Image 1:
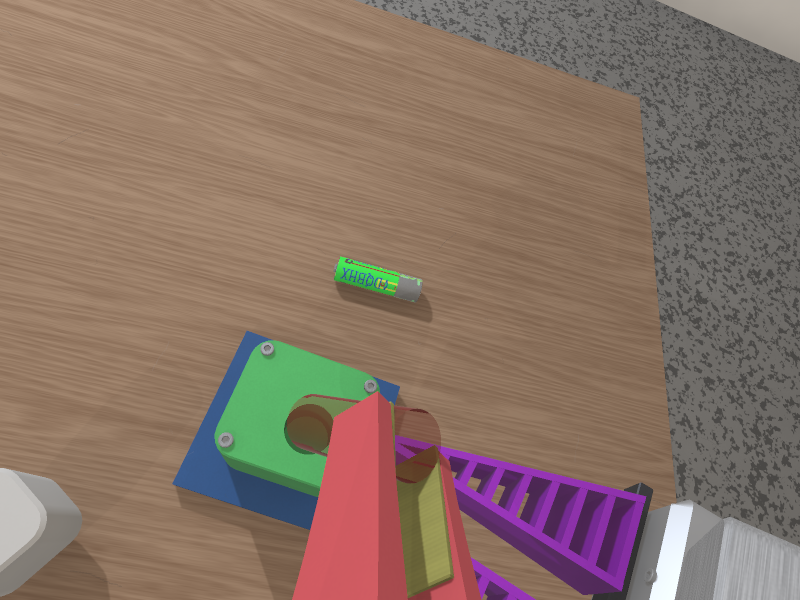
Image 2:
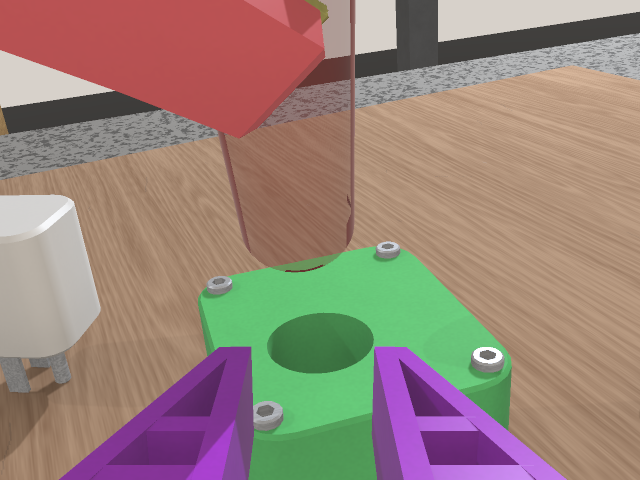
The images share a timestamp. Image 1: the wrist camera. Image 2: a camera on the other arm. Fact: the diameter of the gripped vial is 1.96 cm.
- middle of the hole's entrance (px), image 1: (309, 428)
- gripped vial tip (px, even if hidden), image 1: (310, 421)
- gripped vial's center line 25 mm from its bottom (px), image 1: (348, 430)
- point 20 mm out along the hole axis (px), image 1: (313, 419)
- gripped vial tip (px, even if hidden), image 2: (297, 227)
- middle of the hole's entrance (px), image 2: (320, 341)
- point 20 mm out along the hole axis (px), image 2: (311, 246)
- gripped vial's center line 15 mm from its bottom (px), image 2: (291, 172)
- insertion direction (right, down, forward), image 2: [0.08, 0.89, 0.44]
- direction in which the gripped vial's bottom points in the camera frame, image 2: [0.05, 0.55, 0.84]
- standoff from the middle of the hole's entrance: 23.7 mm
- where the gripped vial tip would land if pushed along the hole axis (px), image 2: (309, 341)
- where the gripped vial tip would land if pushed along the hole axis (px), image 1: (306, 432)
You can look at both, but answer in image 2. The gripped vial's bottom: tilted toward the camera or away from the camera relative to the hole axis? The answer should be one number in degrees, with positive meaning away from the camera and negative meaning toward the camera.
31
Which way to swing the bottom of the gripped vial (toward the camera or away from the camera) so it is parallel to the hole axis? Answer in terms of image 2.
toward
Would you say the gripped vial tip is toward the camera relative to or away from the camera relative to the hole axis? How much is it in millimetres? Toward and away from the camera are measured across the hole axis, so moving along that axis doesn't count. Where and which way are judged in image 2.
0.4 mm away
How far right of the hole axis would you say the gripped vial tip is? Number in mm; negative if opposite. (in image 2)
-2.0
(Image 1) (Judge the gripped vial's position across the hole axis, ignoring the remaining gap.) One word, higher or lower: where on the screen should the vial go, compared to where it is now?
higher
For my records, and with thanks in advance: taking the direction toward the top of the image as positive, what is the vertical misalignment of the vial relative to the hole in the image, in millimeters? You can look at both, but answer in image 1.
-1.6 mm
